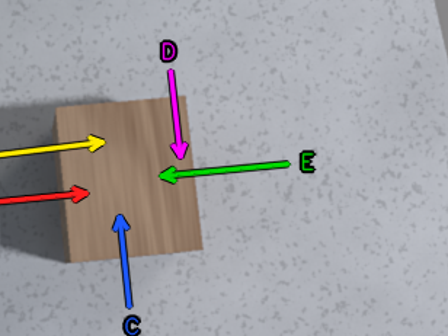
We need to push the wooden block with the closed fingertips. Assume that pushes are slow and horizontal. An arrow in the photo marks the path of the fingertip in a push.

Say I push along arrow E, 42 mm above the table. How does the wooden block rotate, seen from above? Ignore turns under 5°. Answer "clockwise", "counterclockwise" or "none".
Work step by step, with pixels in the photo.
The push goes from (287, 164) to (162, 176).
In the photo, it goes mostly left.
The center of mass is at (121, 185). Projected to the push's height, it's at (126, 179).
The push's line passes through the center of mass.
Pushing left, through the center of mass, slides it with almost no turn.
Answer: none
